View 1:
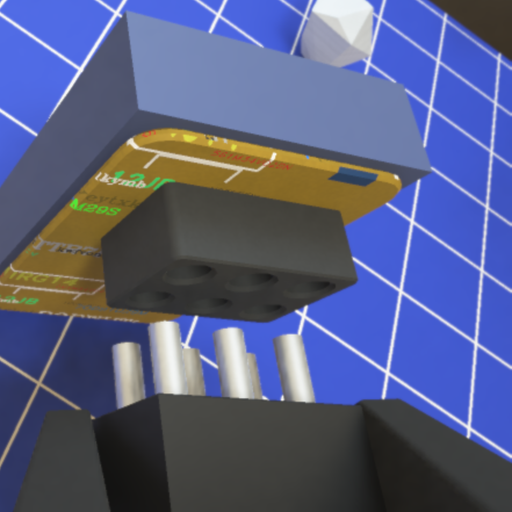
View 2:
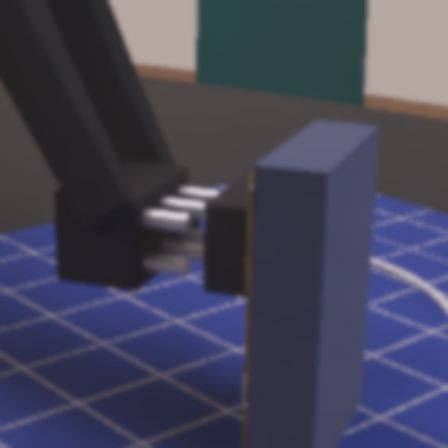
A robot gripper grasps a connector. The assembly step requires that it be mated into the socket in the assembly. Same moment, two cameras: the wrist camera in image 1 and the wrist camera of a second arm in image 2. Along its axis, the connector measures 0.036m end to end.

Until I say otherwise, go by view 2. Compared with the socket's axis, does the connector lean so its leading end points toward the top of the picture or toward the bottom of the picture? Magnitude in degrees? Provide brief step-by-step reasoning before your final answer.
Leading end at (205, 232)
20 mm back along its center line: (137, 224)
If it were straight, that would be at (137, 224)
The difference has a component of 0.1 px toward the top of the picture
At about 3.63 px/mm, that's 0.1 / 3.63 = 0.0 mm
Its rear end leans asin(0.0 / 20) = 0° that way
Final answer: 0 degrees
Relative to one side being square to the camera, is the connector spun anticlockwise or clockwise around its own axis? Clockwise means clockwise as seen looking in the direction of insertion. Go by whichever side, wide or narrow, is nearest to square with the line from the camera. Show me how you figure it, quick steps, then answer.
Across its leading end, its midline runs from (204, 259) to (205, 205)
Square to the camera, that would run from (201, 260) to (208, 204)
So it's rolled about 19° clockwise
Final answer: Clockwise
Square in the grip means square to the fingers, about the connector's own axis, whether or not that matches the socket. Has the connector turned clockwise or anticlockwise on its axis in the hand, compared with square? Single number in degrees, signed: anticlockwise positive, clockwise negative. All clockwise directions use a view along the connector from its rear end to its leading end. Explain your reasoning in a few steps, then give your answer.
Across its leading end, its midline runs from (204, 259) to (205, 205)
Square in the fingers, that would run from (200, 260) to (209, 204)
So it's rolled about 23° clockwise
Final answer: -23
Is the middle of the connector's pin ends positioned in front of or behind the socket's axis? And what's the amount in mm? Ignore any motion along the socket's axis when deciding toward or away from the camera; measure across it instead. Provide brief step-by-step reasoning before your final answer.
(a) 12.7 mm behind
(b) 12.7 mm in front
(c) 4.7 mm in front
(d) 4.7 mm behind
View 2: leading end at (205, 232), socket at (227, 228)
View 1: leading end at (205, 342), socket at (228, 295)
Let g be the gap along the axis, d the offset away from view 2's camera, and s the offset downward in view 2
s ≈ 1.8 mm
In view 2 it looks 5.9 mm out along the axis: 0.95 g - 0.32 d = 5.9
In view 1 it looks -5.0 mm across the axis (right is positive): -0.93 d - 0.36 s = -5.0
Solving: g = 7.8 mm, d = 4.7 mm
Final answer: d
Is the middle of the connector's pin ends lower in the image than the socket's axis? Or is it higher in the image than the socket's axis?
Lower
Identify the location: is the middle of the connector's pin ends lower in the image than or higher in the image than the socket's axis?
Lower
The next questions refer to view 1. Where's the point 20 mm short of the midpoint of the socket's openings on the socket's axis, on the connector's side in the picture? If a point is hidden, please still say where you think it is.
(249, 413)
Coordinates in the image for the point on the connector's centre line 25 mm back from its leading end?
(228, 500)
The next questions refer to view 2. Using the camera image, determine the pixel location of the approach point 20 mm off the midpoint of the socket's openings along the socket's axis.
(157, 220)
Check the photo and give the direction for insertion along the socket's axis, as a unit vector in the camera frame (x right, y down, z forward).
[0.93, 0.13, -0.35]
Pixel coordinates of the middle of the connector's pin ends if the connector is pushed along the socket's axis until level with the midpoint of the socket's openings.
(232, 235)
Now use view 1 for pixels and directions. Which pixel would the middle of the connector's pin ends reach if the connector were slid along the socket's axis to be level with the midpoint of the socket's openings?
(199, 299)
